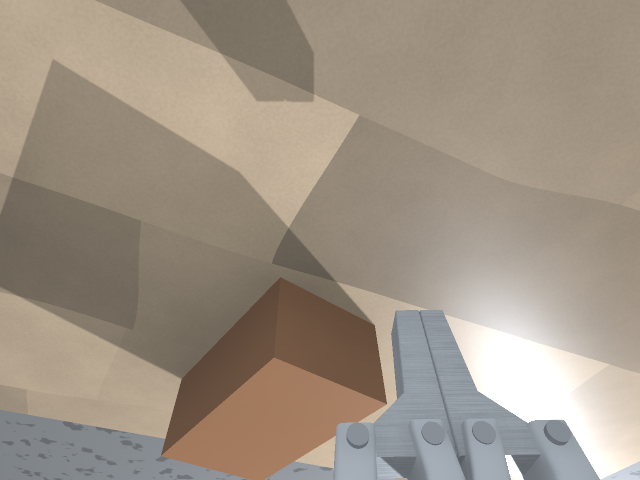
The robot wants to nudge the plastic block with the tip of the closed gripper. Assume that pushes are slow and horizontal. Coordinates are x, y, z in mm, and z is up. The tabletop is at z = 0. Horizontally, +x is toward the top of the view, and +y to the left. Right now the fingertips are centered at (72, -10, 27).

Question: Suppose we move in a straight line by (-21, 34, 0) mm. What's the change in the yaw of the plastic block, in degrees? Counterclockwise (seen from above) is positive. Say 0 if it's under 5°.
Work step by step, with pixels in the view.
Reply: The push goes from (416, 322) to (296, 368).
In the view, it goes mostly left.
The center of mass is at (269, 389). Projected to the push's height, it's at (266, 417).
The push's line passes above the center of mass.
Pushing left, above the center of mass, turns it counterclockwise.
Answer: 11

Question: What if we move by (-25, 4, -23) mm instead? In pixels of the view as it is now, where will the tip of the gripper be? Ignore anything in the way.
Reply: (381, 319)

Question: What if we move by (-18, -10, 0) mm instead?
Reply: (438, 360)
